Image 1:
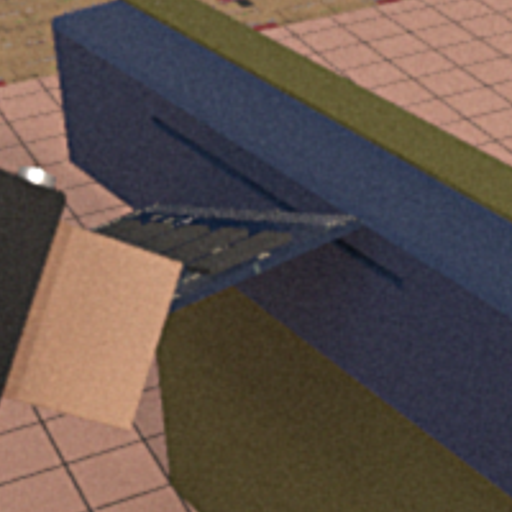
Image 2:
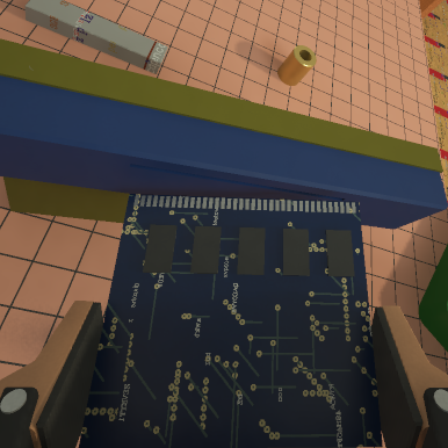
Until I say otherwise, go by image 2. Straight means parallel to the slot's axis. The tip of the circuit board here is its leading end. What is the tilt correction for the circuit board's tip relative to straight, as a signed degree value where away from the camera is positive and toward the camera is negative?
+3°

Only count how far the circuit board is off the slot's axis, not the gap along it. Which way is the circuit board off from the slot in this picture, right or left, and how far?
Left, 1 mm

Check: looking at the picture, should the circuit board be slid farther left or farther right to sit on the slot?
Farther right

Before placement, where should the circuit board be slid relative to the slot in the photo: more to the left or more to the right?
It should be slid more to the right.

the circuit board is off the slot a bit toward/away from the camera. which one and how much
away, 2 mm
